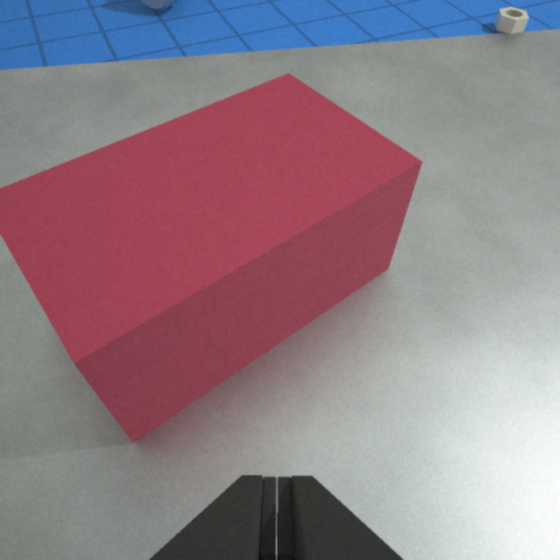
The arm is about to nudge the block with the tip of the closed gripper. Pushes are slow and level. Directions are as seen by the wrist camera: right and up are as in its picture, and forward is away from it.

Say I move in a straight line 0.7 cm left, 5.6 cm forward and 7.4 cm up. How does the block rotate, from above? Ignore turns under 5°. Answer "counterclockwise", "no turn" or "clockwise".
counterclockwise
